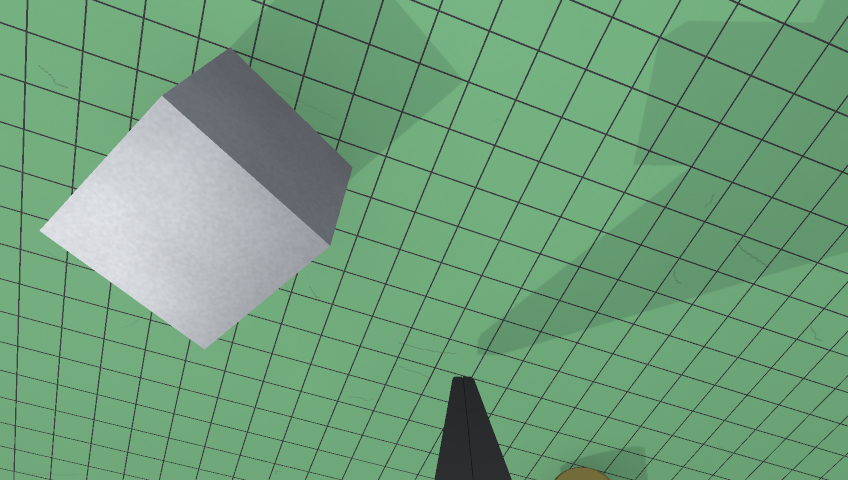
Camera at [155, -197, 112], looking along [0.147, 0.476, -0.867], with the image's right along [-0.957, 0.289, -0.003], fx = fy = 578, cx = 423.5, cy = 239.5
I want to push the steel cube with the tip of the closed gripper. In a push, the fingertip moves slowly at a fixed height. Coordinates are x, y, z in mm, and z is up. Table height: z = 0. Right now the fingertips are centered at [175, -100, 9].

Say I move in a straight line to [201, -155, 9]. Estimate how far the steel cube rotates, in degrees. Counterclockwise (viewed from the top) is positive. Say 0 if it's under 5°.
0
